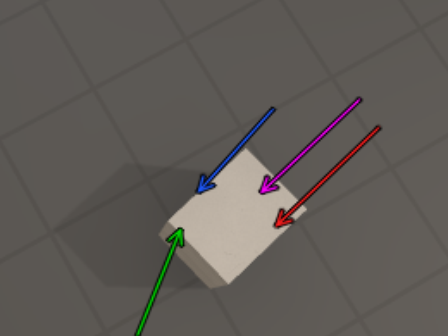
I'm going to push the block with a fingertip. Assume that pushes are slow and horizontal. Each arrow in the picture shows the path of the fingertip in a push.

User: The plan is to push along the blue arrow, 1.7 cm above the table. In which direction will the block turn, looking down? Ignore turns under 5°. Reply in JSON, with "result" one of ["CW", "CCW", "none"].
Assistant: {"result": "CCW"}
